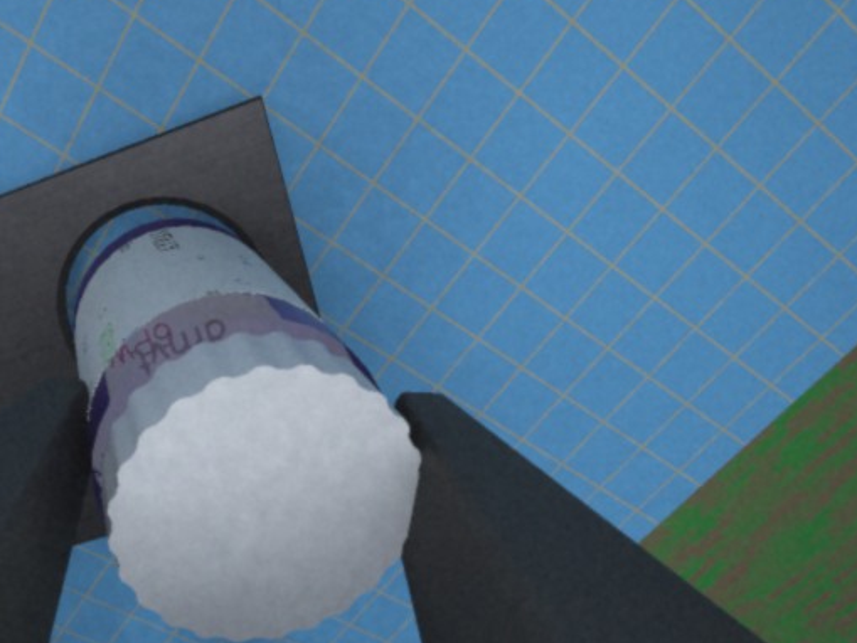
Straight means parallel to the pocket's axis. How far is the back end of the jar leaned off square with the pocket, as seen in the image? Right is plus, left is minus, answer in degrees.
8°
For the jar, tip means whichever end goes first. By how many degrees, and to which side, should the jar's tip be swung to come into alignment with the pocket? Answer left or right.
8 degrees, right
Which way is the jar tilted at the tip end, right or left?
Left
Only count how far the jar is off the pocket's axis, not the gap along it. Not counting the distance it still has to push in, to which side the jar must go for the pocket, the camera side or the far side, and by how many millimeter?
To the far side, 1 mm.
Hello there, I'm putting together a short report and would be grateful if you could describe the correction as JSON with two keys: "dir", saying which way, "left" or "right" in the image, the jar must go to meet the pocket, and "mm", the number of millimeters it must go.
{"dir": "left", "mm": 2}
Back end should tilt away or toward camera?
away
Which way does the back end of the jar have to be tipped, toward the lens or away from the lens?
Away from the lens
